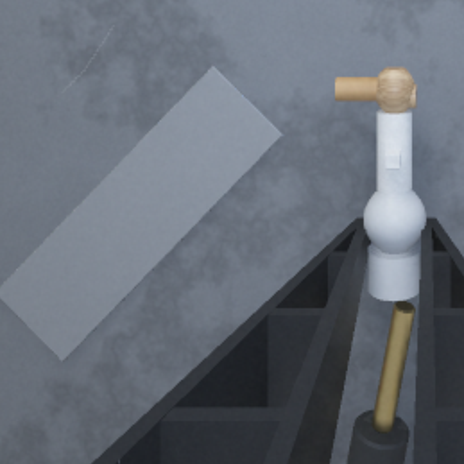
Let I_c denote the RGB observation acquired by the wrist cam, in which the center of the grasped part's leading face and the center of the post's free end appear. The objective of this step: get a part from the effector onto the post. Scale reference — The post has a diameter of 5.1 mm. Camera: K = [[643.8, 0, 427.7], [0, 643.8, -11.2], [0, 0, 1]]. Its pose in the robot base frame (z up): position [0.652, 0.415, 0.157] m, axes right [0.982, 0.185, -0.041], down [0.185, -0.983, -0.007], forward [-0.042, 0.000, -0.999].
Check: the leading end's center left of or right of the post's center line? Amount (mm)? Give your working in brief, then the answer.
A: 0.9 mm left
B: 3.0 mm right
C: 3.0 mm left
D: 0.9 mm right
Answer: Leading end at [394, 289], post at [404, 305]
Gap along the axis ≈ 3.1 mm
Pushed straight on, it lands at [392, 302]
Its miss has a component of 13.1 px left
Scale that way ≈ 4.42 px/mm
Offset = 13.1 / 4.42 = 3.0 mm
Answer: C
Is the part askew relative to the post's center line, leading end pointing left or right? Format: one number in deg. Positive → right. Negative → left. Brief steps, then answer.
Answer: Leading end at [394, 289]
50 mm back along its center line: [394, 68]
If it were straight, that would be at [435, 72]
The difference has a component of 40.6 px left
At about 4.4 px/mm, that's 40.6 / 4.4 = 9.2 mm
Its tail end leans asin(9.2 / 50) = 11° that way, so its leading end points right
Answer: +11
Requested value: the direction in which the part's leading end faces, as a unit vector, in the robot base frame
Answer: [0.18, -0.98, -0.01]
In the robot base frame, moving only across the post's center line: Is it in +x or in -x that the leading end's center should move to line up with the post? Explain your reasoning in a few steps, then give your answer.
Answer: Move right ≈ 3.0 mm, along [1.00, 0.00, 0.00]
Move away from the camera ≈ -0.3 mm, along [0.00, 0.00, -1.00]
x: 3.0 × 1.0 + -0.3 × 0.0 = 3.0 mm
Answer: +x
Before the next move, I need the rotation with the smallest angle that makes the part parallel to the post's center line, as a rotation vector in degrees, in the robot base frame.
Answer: [0, 0, -11]
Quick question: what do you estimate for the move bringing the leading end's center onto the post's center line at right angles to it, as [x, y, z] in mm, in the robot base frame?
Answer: [3.0, 0.0, 0.3]
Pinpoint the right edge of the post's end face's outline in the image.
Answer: [415, 308]
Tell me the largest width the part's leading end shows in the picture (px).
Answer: 54 px
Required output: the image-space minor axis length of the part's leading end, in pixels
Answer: 25 px
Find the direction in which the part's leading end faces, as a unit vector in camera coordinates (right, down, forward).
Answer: [0.00, 1.00, 0.00]
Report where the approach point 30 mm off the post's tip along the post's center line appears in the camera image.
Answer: [429, 175]
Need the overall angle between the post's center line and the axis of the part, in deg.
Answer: 11°
